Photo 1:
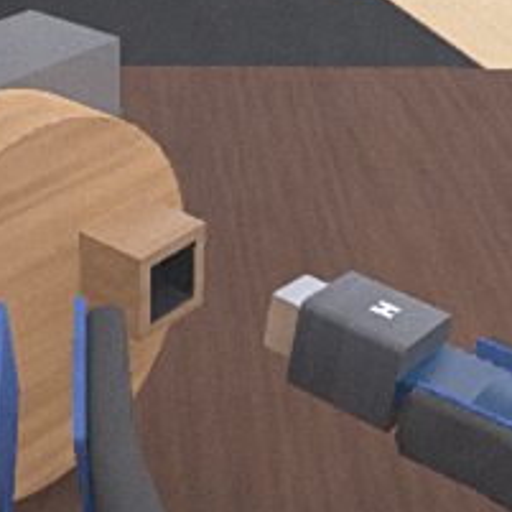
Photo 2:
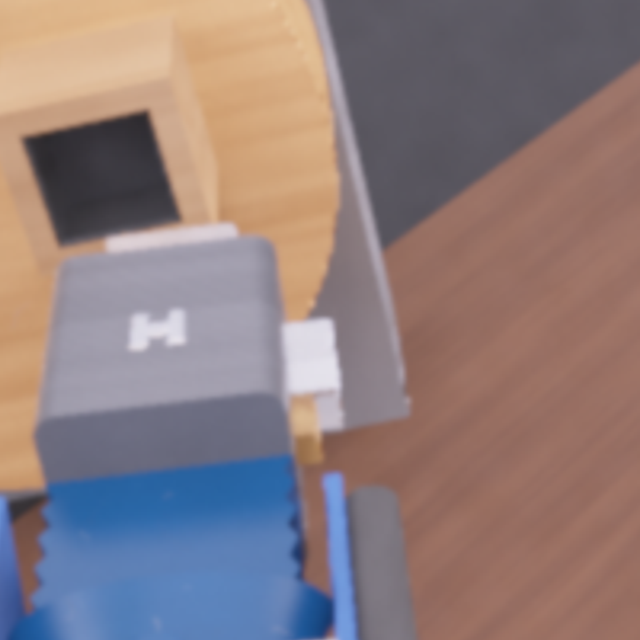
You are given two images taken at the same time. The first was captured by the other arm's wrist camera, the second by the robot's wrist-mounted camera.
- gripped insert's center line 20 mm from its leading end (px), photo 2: [177, 402]

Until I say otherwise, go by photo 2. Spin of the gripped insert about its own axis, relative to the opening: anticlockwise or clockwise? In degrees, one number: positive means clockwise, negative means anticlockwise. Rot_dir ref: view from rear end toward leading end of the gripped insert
6

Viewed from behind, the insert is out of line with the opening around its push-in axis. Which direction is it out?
Clockwise
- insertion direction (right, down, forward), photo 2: [-0.05, -0.52, 0.85]

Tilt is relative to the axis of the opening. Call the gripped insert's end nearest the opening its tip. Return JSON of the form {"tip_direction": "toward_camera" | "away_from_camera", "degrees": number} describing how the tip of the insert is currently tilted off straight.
{"tip_direction": "toward_camera", "degrees": 2}

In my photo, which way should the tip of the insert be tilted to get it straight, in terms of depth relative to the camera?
Away from the camera

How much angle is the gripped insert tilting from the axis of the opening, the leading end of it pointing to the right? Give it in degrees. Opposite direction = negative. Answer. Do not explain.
-1

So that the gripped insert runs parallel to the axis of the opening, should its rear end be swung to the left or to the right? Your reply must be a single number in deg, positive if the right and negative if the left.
-1
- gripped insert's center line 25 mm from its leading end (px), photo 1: [384, 357]

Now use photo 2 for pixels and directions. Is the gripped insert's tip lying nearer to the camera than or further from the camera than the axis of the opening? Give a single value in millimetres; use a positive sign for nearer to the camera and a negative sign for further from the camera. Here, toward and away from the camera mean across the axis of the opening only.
1.8

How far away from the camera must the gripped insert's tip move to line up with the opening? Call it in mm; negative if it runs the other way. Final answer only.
1.8
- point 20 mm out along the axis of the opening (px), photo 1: [247, 317]

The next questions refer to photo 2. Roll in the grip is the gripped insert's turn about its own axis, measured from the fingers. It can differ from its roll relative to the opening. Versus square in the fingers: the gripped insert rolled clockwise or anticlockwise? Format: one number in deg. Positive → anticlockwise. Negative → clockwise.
3

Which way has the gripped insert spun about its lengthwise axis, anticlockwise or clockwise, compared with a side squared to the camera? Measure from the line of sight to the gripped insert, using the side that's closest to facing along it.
anticlockwise
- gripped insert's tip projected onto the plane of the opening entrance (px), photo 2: [185, 173]
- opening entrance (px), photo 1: [172, 282]
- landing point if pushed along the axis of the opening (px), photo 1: [199, 271]
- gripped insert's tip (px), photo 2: [180, 280]
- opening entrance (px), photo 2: [102, 180]
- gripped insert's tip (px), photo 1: [284, 309]
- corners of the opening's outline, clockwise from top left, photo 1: [152, 268], [193, 243], [192, 296], [151, 322]
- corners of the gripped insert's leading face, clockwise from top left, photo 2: [111, 237], [230, 223], [246, 320], [132, 334]
